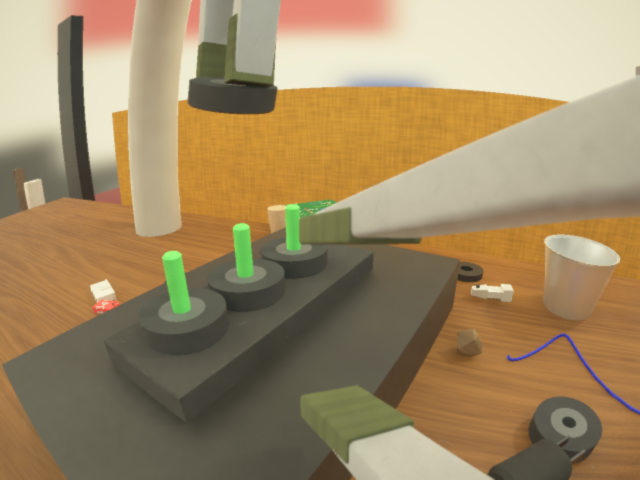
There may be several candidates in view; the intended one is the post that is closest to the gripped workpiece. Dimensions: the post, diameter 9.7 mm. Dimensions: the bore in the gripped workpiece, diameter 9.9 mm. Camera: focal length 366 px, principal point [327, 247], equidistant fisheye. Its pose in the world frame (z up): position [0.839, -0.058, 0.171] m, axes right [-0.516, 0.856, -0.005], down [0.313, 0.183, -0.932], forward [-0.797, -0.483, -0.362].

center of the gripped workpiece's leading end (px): [230, 105]
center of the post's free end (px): [240, 225]
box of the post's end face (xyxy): [235, 223, 246, 227]
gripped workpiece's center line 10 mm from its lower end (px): [233, 87]
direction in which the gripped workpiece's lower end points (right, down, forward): [-0.18, 0.85, 0.49]
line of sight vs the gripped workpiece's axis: 80°
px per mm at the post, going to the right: 1.7
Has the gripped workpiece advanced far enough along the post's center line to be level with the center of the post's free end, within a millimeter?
no
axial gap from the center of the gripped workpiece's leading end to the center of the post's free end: 68 mm
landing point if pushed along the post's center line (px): [238, 225]
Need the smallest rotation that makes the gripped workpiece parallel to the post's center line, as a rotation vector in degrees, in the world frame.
[14, -2, 0]
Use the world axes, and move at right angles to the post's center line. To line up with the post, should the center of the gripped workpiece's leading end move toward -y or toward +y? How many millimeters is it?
+y, 1 mm
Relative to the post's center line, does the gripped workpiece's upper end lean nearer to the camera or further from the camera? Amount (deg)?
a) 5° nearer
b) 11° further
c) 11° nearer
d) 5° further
c
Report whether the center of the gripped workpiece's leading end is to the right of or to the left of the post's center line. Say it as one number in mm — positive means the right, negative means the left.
-2
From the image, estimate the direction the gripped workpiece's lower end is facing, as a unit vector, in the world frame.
[-0.03, -0.24, -0.97]
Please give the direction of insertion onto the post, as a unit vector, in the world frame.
[0.00, 0.00, -1.00]
